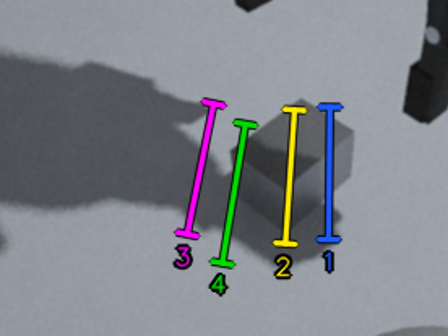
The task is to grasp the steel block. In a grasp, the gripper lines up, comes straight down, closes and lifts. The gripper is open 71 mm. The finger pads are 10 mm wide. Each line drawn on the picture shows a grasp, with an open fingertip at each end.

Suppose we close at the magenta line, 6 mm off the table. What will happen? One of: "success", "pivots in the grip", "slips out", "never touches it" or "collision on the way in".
never touches it
